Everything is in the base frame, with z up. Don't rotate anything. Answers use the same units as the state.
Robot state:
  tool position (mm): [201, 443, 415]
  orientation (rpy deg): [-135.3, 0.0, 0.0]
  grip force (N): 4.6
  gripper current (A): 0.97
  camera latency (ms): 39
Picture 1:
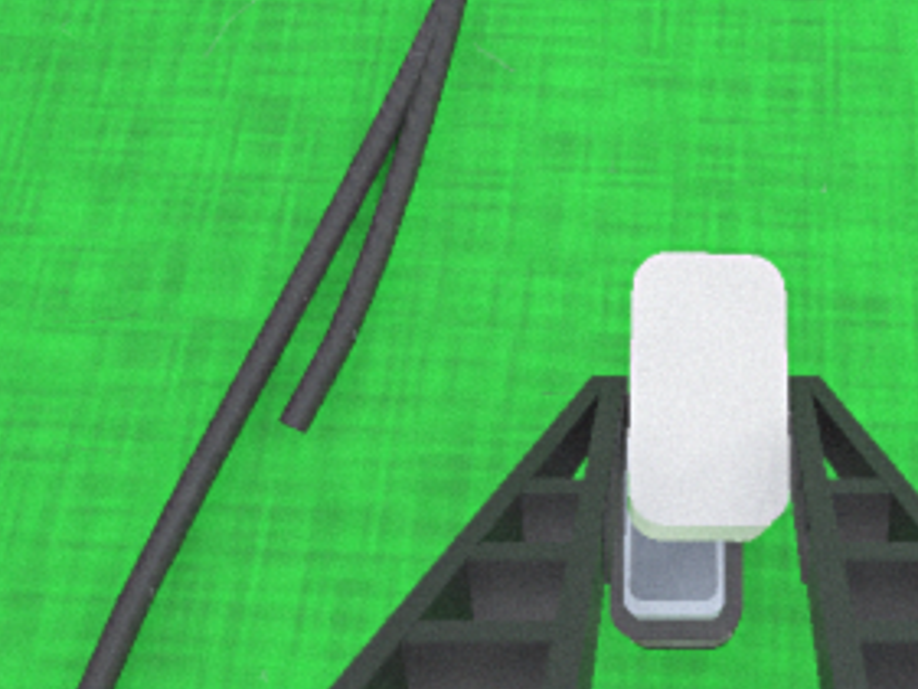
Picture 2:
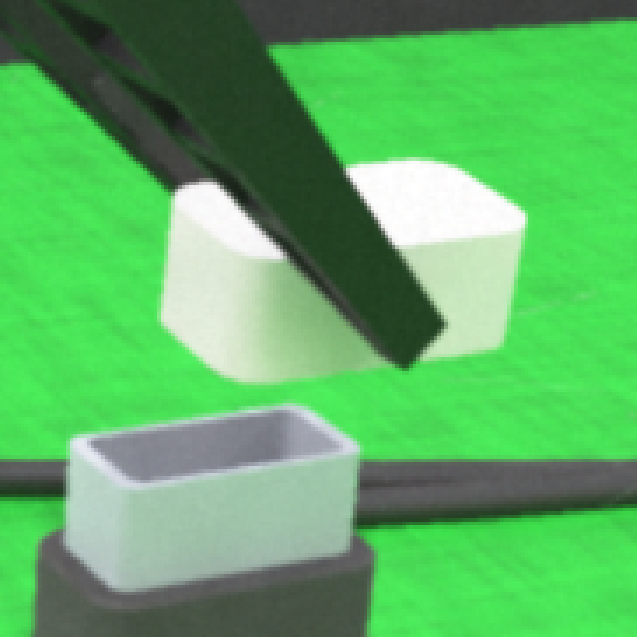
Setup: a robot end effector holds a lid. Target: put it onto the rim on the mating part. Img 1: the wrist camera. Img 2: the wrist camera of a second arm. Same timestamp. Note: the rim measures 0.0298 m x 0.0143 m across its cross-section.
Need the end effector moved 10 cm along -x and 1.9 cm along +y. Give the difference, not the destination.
[-100, 19, 0]
